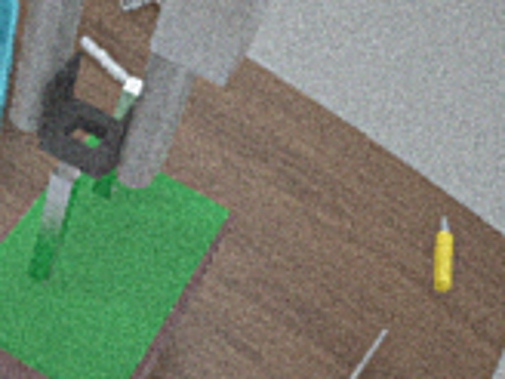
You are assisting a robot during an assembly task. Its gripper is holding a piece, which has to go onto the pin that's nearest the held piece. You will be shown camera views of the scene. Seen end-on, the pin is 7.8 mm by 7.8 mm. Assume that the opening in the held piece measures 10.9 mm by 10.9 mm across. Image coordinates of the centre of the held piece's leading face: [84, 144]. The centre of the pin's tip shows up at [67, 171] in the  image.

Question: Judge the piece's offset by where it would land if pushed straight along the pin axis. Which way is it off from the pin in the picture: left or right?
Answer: Right
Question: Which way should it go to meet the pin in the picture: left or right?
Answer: Left
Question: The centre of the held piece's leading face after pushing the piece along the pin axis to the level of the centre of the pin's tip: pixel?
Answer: [81, 154]
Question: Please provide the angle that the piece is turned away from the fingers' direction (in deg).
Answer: 0.0
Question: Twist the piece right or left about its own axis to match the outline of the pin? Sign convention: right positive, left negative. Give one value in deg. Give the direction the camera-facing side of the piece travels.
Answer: 0.0
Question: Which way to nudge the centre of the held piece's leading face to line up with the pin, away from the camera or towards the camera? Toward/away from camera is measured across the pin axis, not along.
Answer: towards
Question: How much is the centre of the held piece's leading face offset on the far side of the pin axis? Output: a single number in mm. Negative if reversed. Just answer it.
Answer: 9.5
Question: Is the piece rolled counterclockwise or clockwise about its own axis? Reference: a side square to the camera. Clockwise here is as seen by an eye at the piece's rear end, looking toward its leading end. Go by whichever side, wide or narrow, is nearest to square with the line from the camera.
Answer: clockwise
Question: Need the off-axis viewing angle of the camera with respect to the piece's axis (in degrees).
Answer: 44.3
